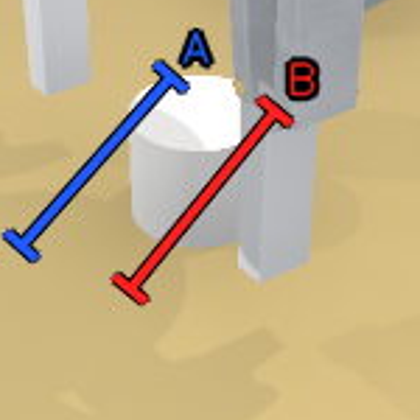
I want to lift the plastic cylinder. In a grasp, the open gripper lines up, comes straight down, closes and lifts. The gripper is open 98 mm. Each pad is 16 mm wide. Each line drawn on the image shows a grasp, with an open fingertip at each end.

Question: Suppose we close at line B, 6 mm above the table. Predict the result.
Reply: It's held firmly, and lifts cleanly.
